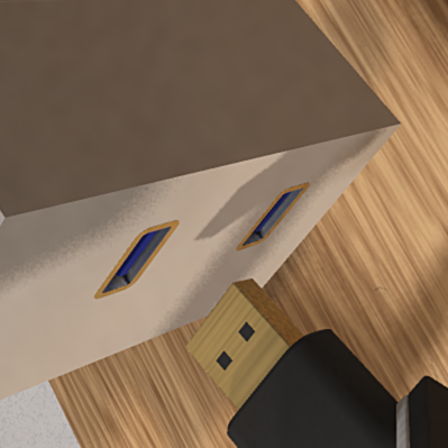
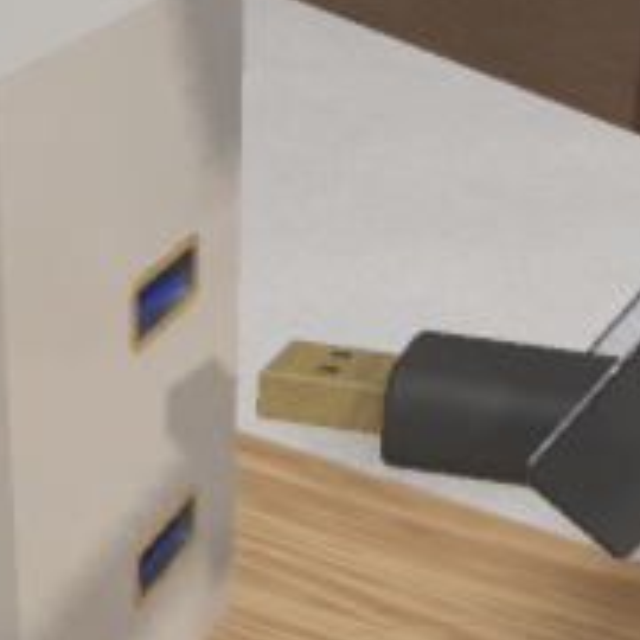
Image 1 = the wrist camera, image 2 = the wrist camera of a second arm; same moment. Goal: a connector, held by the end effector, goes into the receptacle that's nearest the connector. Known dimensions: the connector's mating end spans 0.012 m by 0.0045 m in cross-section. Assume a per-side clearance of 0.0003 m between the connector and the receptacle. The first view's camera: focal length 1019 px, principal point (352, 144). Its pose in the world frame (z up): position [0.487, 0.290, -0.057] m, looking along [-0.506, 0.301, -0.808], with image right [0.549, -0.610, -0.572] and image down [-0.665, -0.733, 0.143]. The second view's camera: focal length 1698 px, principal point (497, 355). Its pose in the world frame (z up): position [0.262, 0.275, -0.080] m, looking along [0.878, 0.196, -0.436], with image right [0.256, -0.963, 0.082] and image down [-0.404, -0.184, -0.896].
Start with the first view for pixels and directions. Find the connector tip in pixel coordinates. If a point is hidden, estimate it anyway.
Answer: (218, 311)
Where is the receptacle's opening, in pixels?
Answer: (136, 259)
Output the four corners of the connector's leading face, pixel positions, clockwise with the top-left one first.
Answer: (232, 281), (252, 276), (204, 340), (183, 346)
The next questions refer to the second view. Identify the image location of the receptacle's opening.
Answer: (166, 291)
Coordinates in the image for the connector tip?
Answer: (273, 376)
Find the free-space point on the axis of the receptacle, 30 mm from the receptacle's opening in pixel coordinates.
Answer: (478, 351)
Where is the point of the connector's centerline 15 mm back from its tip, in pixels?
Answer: (432, 399)
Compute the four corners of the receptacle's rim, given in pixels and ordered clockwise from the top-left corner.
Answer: (135, 291), (194, 242), (194, 291), (136, 343)
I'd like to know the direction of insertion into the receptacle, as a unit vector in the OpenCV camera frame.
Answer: [-0.96, -0.18, 0.20]
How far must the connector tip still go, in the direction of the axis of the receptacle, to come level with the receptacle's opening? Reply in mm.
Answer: 10.8 mm
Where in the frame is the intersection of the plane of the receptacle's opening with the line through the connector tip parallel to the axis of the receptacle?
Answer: (165, 355)
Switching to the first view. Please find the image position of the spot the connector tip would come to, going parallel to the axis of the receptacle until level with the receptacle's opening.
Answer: (172, 248)
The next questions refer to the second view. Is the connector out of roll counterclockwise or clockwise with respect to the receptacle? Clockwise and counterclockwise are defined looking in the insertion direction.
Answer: clockwise
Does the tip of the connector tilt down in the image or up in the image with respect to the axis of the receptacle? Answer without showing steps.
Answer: down
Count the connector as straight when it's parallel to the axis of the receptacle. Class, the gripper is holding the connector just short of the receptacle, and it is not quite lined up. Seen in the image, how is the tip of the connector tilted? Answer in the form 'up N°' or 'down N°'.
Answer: down 3°
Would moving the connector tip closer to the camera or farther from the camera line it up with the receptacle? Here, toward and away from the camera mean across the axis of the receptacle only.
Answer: closer
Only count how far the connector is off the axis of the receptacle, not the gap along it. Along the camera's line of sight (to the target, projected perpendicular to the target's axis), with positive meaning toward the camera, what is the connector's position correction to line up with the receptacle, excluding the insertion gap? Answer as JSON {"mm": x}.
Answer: {"mm": 3.0}
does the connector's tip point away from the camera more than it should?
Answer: no
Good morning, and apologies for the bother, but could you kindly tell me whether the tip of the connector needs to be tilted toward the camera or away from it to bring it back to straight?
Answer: Away
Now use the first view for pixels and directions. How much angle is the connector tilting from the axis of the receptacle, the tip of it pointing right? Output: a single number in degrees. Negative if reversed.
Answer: -5
